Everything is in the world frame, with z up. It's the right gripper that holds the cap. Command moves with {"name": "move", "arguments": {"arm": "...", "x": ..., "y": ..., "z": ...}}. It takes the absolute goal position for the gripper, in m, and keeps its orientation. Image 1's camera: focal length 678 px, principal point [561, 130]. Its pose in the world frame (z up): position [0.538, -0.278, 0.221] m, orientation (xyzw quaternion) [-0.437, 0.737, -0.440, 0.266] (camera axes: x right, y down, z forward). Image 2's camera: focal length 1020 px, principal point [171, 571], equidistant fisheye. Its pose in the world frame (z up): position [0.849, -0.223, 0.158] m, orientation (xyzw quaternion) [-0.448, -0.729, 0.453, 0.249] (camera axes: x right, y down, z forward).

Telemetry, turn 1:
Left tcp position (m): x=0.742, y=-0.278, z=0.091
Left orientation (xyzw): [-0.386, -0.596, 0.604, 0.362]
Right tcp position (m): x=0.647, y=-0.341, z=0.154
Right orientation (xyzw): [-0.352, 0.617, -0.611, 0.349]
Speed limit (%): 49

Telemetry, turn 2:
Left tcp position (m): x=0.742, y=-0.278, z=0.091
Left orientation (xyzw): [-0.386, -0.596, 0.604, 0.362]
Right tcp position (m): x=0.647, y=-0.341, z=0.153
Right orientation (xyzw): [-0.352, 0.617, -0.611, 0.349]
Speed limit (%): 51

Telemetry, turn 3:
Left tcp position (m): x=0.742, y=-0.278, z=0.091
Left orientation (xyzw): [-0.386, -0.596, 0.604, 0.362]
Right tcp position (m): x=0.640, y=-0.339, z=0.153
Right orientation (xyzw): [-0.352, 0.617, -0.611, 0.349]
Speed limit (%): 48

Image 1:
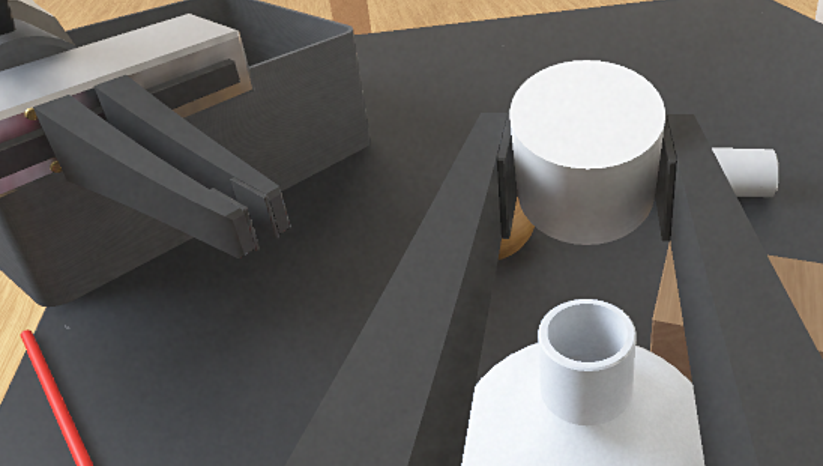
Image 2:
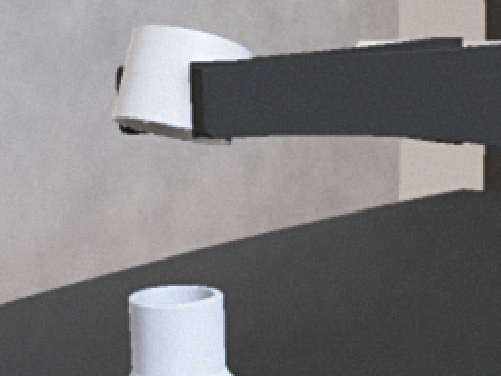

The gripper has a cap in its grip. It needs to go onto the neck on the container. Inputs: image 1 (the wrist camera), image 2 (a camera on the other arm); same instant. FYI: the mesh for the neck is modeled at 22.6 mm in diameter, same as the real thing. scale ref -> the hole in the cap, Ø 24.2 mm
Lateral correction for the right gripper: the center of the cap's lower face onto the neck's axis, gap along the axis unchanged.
{"name": "move", "arguments": {"arm": "right", "x": 0.640, "y": -0.340, "z": 0.153}}
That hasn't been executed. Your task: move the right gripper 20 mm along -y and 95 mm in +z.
{"name": "move", "arguments": {"arm": "right", "x": 0.640, "y": -0.359, "z": 0.248}}
